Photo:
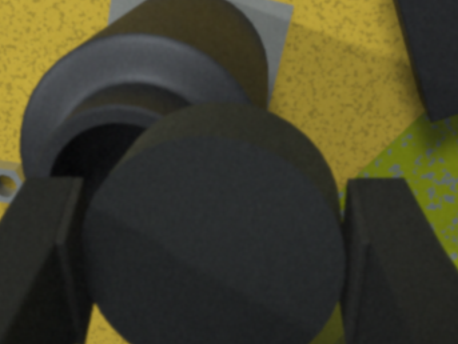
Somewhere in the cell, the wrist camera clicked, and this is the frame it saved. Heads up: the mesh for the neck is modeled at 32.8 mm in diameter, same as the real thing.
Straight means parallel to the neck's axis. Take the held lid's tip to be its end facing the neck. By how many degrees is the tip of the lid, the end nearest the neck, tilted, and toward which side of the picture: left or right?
3.0° to the right

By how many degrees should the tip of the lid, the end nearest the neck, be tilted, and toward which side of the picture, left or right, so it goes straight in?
3.0° to the left

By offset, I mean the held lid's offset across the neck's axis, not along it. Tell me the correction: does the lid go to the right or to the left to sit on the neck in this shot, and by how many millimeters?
To the left, 17.7 millimeters
